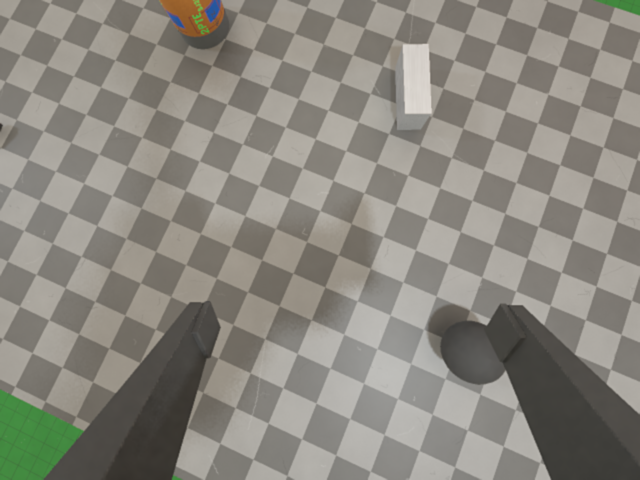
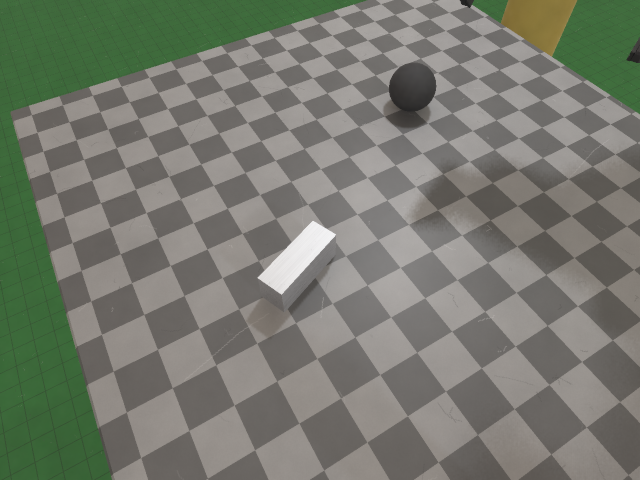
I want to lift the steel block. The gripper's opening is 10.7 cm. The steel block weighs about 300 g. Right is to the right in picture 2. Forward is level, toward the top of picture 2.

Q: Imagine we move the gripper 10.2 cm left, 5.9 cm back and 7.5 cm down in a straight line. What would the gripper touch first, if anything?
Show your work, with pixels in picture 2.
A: Path of the gripper's tip: [543, 28] to [382, 175]
Height above the table: 13.9 cm to 6.3 cm
Nothing is in the way.
Answer: Nothing
